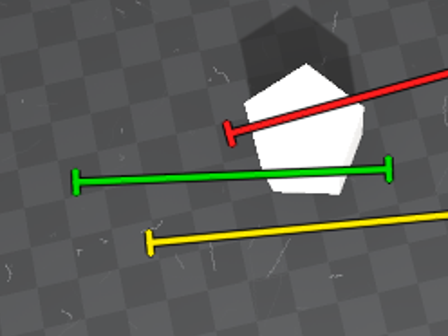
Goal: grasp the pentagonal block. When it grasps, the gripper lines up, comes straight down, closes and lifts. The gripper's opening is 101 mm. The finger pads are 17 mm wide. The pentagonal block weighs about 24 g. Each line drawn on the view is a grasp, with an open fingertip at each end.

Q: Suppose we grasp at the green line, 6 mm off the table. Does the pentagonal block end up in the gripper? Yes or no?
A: Yes
